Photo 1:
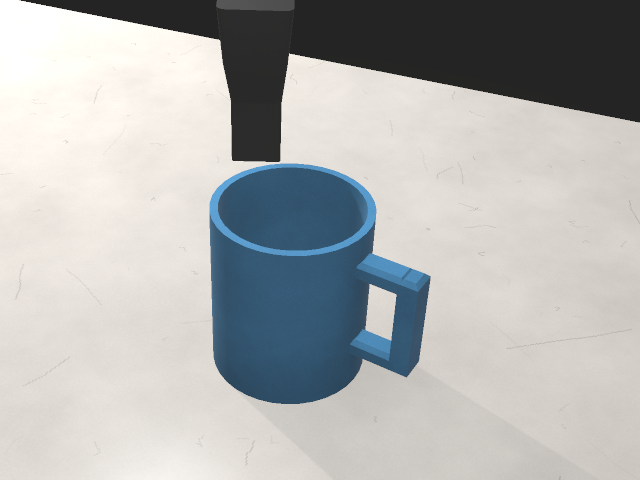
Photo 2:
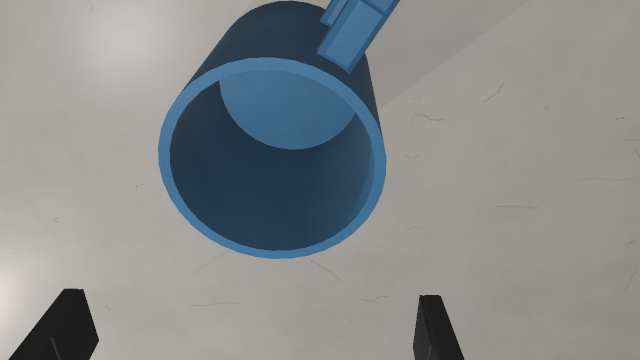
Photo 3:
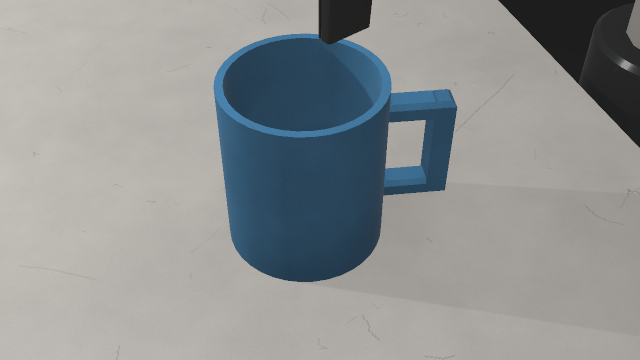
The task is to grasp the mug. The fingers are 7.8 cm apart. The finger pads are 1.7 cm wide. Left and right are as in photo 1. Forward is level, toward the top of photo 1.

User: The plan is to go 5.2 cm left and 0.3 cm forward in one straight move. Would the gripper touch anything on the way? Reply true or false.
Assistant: false
